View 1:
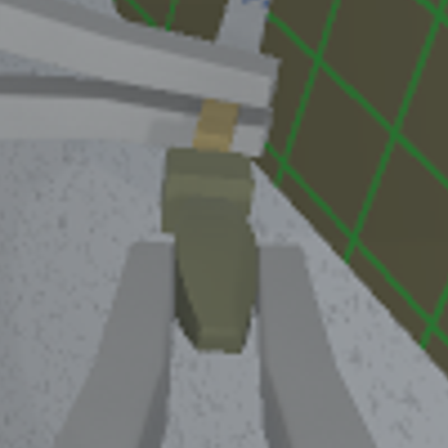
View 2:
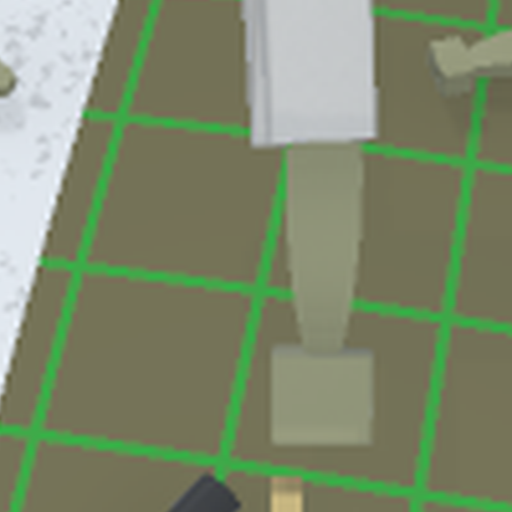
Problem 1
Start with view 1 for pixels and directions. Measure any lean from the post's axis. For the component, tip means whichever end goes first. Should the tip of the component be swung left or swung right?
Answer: It should be swung right.
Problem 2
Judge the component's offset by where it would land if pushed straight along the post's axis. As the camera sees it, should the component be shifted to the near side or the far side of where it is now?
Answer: the near side
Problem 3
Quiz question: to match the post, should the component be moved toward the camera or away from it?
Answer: Toward it
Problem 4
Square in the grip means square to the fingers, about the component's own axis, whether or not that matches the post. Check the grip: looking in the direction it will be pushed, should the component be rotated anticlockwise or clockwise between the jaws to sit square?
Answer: It should be rotated anticlockwise between the jaws.
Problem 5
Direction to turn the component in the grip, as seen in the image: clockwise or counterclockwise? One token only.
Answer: counterclockwise
